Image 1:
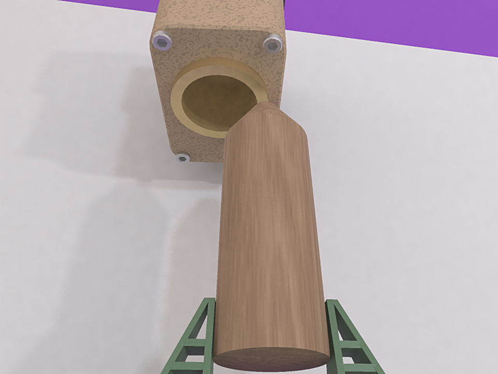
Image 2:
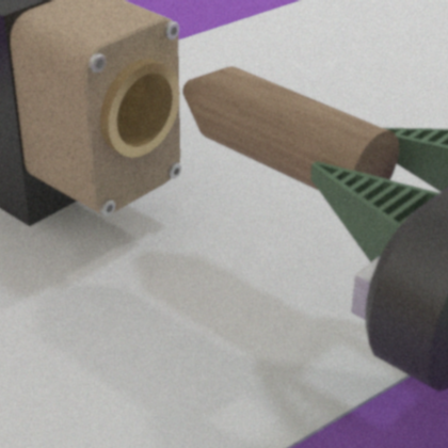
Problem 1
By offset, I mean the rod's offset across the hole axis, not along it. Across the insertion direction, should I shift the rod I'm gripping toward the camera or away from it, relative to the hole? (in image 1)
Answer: I should shift it away from the camera.
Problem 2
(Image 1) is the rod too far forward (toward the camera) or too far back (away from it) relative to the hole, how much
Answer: too far forward, 6 mm
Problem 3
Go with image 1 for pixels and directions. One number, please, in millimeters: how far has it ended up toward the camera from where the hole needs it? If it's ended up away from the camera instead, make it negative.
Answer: +6 mm
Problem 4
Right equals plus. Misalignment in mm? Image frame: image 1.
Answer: 17 mm
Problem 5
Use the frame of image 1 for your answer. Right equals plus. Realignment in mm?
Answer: -17 mm
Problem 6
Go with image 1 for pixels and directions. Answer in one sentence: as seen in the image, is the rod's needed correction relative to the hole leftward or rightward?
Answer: Its needed correction is leftward.
